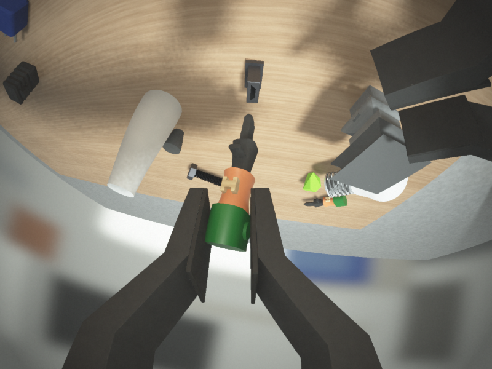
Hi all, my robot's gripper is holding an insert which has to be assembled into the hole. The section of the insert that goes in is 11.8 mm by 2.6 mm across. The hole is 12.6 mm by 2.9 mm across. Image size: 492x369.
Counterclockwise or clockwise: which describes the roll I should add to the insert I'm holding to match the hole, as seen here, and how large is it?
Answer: Clockwise, 17°.
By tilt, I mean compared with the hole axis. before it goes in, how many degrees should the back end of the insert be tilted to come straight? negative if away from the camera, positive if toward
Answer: +2°
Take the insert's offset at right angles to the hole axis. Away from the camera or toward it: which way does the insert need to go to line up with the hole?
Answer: away
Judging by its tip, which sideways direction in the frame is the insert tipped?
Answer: Right
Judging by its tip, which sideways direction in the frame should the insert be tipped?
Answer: Left
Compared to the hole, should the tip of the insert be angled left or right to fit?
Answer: Left.
